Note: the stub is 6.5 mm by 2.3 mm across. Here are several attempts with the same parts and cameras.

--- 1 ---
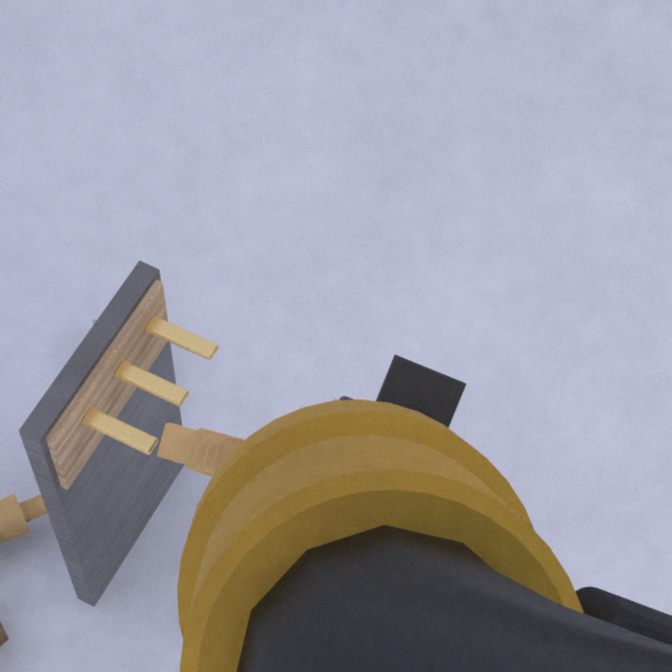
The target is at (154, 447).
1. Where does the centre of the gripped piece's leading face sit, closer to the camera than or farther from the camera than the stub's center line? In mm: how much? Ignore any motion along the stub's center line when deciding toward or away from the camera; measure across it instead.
3.6 mm closer
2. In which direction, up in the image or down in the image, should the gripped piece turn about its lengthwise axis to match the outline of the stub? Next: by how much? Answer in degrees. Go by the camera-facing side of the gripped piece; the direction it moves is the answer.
30° up
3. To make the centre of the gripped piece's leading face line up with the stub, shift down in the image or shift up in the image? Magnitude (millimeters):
3.6 mm down
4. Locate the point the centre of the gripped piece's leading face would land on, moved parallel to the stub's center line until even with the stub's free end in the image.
(156, 435)

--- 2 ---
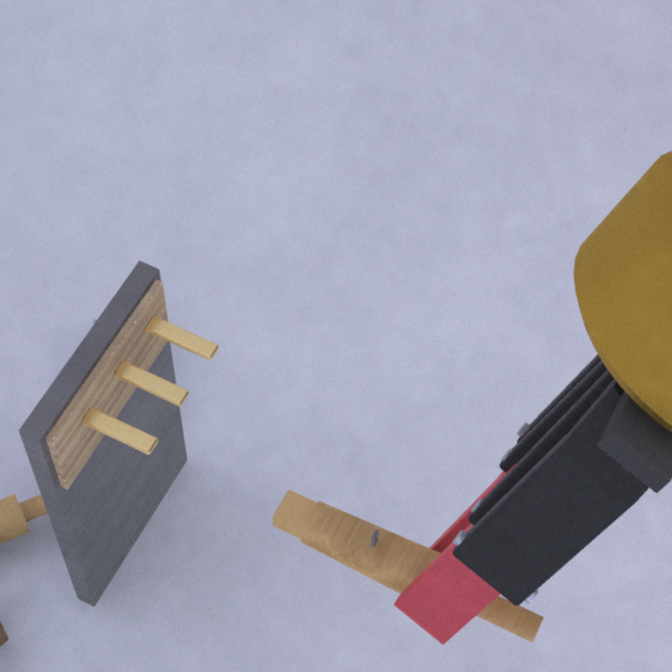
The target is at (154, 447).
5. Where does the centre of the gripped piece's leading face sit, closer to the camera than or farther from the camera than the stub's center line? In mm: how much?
0.1 mm closer
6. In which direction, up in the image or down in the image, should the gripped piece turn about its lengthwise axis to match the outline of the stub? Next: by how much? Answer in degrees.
0°
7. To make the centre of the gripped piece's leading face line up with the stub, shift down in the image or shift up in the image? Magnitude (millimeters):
0.1 mm down
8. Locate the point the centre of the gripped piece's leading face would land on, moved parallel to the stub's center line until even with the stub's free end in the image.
(154, 447)

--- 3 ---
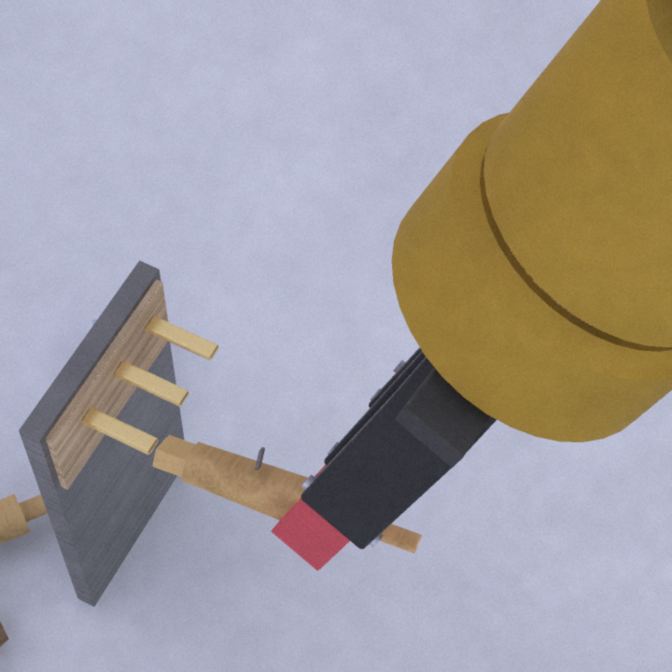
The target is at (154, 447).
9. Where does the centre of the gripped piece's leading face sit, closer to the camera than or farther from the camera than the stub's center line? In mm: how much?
0.0 mm
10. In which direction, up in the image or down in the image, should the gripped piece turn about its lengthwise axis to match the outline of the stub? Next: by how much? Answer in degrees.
34° down
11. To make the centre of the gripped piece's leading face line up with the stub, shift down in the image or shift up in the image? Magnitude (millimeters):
0.0 mm
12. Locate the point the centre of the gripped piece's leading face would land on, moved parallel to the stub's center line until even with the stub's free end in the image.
(154, 447)

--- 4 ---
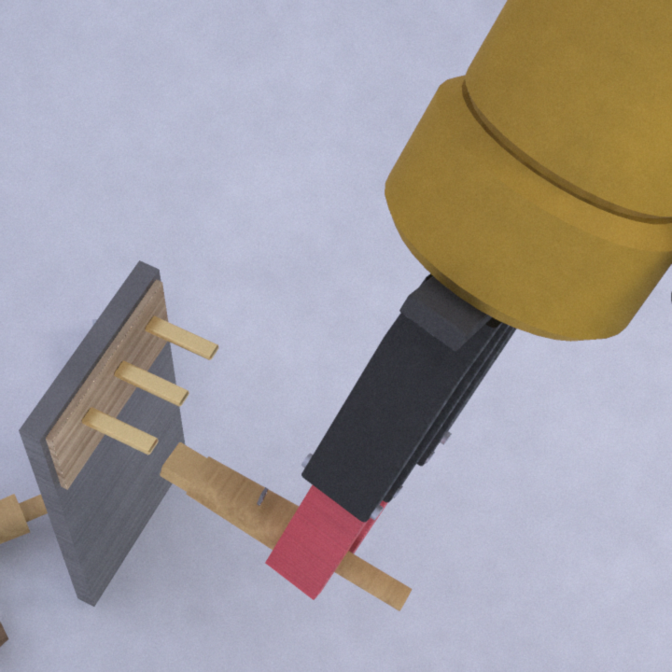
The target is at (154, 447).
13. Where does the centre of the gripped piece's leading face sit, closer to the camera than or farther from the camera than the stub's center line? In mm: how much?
0.8 mm farther
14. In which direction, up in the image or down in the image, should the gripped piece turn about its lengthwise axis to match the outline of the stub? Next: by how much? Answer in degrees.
8° down
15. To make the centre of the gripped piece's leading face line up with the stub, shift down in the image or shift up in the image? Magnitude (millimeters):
1.1 mm up
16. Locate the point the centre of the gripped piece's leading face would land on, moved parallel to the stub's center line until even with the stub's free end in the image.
(153, 450)

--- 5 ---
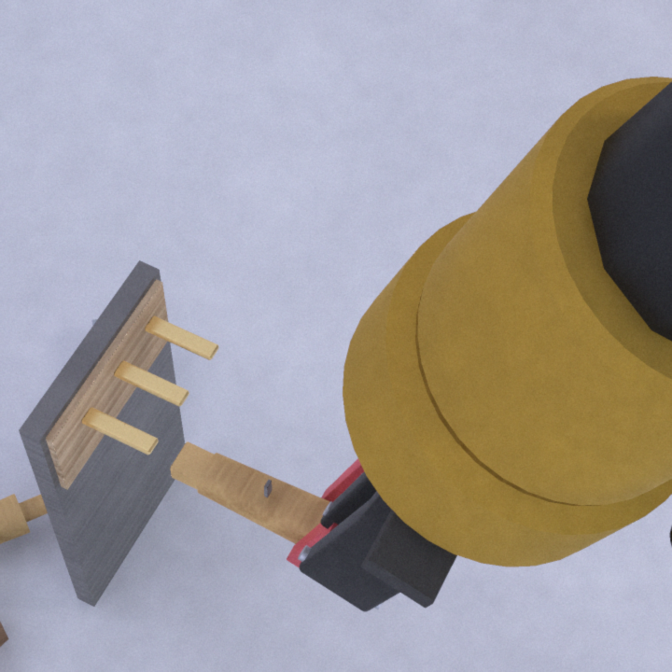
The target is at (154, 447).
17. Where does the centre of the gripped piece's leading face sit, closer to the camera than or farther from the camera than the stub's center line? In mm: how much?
0.0 mm
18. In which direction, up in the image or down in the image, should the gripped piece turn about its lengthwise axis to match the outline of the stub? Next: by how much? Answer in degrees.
0°
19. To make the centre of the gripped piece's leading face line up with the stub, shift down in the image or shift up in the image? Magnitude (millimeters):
0.0 mm
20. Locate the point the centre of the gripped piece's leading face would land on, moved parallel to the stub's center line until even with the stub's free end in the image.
(154, 447)

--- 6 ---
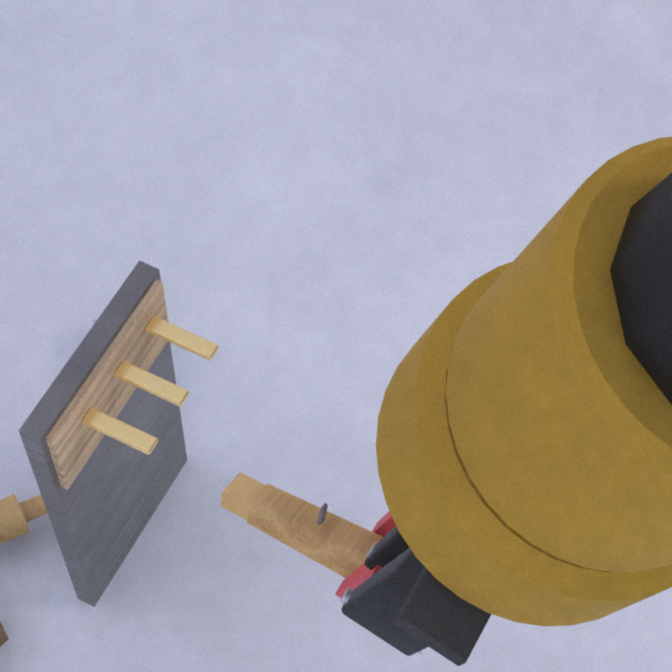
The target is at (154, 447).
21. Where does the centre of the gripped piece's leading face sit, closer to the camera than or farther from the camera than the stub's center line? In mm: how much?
1.2 mm farther
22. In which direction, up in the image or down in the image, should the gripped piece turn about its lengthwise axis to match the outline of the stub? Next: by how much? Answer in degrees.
17° down
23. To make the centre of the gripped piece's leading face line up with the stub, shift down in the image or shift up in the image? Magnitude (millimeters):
1.6 mm up
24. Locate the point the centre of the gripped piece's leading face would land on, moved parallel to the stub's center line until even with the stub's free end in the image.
(152, 452)

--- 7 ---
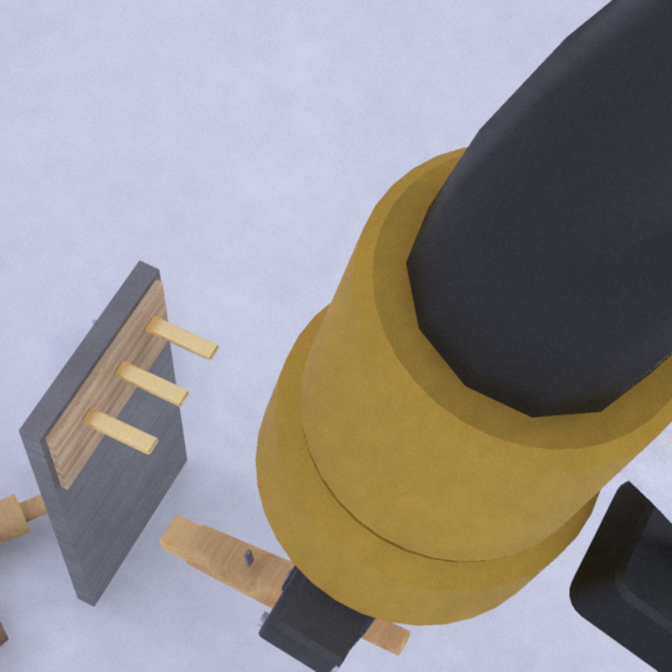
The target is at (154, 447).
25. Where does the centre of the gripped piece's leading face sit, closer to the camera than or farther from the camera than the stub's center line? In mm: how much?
21.7 mm farther
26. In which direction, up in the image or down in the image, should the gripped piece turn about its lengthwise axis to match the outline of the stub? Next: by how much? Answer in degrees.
0°
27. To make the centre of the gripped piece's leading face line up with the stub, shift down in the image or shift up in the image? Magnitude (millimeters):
22.6 mm up
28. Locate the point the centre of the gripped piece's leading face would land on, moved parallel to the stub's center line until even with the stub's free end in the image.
(140, 517)

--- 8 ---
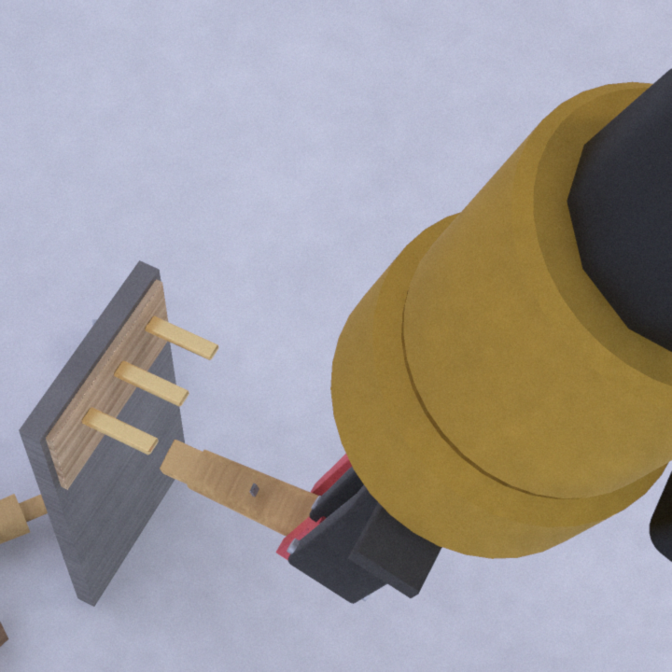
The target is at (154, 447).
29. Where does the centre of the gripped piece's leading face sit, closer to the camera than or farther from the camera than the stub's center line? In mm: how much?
5.9 mm farther
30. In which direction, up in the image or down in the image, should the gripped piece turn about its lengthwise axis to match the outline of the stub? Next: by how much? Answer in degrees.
14° up
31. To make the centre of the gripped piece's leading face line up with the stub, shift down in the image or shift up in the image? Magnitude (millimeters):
0.6 mm up
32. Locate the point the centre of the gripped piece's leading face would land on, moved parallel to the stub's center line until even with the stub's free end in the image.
(158, 451)
